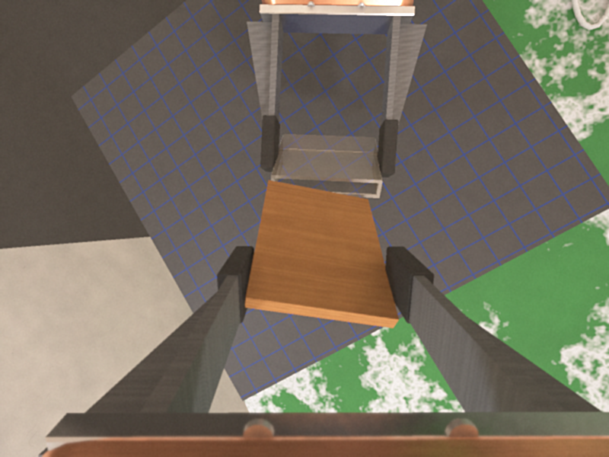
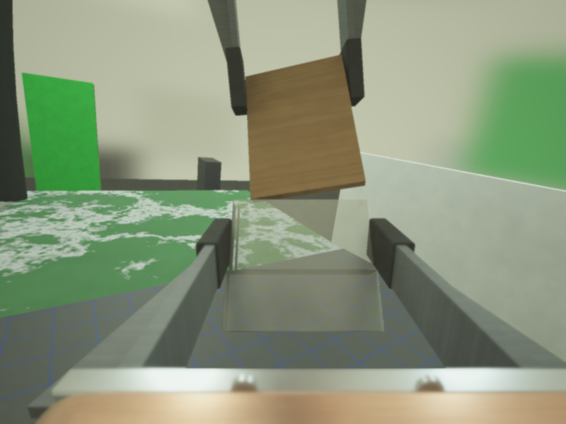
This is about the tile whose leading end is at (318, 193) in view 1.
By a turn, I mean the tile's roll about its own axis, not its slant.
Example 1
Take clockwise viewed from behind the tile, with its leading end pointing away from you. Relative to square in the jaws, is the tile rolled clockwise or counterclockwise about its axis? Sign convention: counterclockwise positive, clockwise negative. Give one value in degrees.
-12

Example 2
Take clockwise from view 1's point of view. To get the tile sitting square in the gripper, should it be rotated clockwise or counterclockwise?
counterclockwise

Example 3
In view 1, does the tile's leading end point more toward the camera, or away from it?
away
